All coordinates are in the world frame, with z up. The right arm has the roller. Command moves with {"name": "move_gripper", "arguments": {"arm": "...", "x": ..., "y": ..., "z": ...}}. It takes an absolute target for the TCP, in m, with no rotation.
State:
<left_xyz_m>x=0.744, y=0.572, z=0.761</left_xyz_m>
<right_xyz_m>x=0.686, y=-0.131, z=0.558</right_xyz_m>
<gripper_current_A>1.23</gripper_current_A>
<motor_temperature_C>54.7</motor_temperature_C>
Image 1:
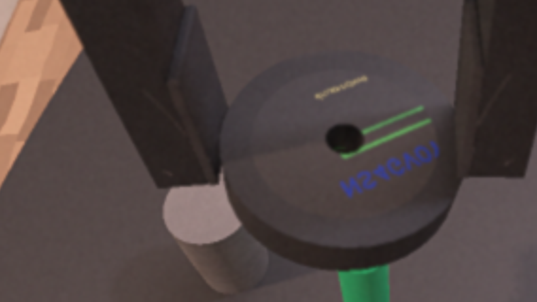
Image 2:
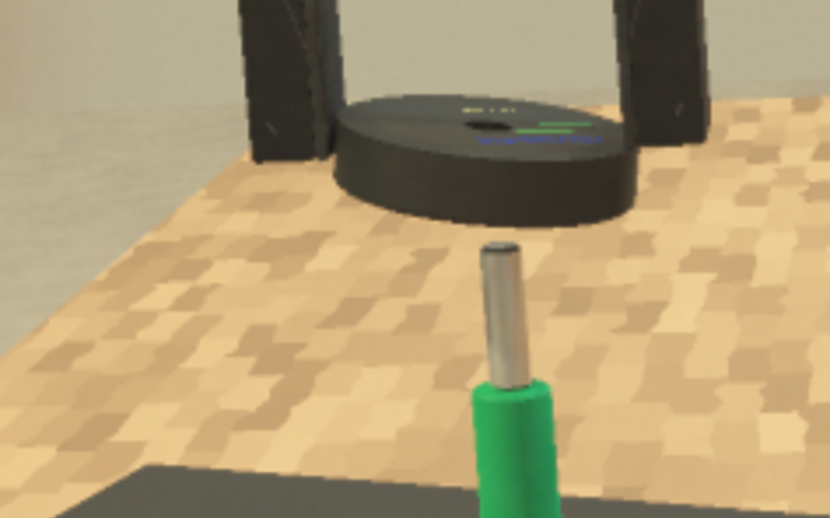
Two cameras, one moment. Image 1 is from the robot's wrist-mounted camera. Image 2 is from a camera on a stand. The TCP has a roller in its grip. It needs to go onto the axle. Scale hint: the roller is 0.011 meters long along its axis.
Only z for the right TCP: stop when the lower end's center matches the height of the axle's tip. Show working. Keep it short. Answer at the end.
Now at x=0.686, y=-0.131, z=0.558
Move by x=0.000, y=0.000, z=-0.008
x: 0.686 + 0.000 = 0.686
y: -0.131 + 0.000 = -0.131
z: 0.558 - 0.008 = 0.550
=> {"name": "move_gripper", "arguments": {"arm": "right", "x": 0.686, "y": -0.131, "z": 0.550}}
